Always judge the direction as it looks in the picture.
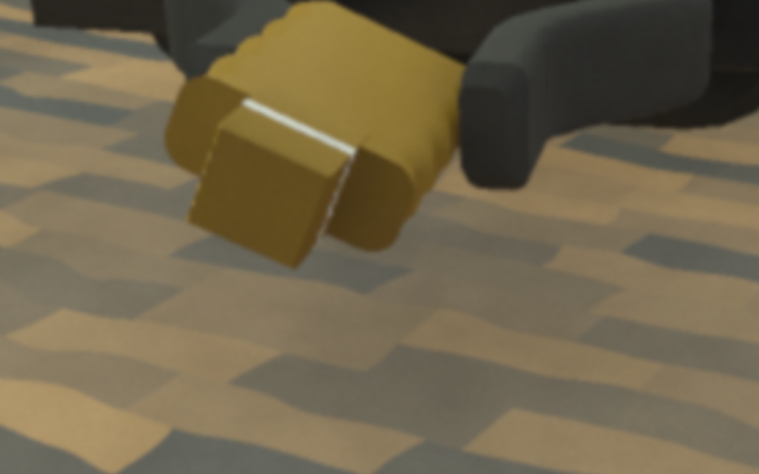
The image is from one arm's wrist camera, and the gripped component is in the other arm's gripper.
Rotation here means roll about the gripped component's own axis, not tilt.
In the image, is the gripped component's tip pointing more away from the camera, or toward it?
Toward
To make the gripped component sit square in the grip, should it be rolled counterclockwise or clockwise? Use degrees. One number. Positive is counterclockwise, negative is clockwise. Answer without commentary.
23
